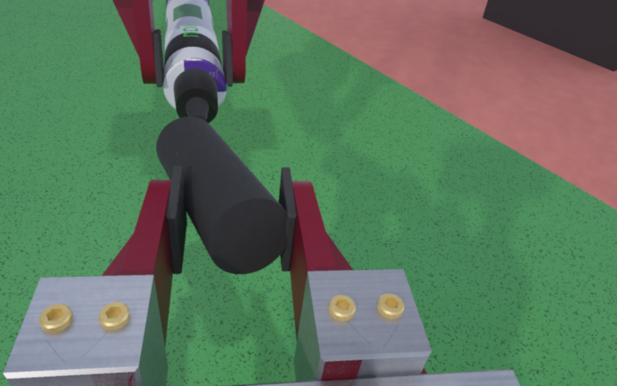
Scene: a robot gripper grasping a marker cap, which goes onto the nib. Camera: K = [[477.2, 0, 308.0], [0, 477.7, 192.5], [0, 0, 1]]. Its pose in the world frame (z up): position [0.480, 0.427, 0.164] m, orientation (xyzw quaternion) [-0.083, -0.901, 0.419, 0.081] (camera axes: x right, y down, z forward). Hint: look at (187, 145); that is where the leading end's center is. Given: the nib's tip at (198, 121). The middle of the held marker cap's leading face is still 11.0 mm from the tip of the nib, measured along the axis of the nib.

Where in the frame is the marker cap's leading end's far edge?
(190, 173)

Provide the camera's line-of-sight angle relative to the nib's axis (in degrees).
27.5

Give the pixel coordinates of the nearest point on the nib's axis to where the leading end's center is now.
(200, 139)

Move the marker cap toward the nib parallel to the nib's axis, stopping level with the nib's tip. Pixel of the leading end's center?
(186, 128)

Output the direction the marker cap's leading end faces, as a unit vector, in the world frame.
[0.23, -0.95, -0.20]

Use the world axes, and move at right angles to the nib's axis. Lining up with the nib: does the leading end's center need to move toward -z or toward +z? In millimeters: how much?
2.0 mm +z

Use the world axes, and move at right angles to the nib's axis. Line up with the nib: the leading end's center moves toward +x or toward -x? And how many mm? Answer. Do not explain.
3.7 mm -x

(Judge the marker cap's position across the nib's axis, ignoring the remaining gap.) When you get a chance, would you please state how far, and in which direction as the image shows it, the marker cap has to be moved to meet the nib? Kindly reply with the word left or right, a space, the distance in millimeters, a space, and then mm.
right 3.6 mm

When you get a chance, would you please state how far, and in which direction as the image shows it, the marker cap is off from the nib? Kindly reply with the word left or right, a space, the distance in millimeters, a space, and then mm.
left 3.6 mm

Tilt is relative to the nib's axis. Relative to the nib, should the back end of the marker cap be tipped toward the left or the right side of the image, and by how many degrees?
Toward the left side, 13.1 degrees

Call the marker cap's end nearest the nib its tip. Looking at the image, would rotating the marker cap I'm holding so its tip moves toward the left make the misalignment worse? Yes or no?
Yes

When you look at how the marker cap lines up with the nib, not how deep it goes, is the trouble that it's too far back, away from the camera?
Yes

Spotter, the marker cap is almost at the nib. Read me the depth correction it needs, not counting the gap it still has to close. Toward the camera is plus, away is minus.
+2.1 mm

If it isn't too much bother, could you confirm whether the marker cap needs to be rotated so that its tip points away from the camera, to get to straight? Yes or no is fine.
No
